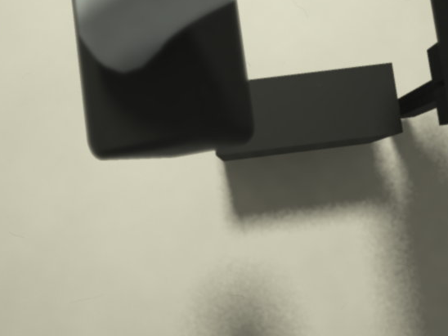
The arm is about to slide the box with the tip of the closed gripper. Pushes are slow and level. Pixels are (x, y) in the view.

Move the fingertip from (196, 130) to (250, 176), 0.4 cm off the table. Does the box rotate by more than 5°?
Yes
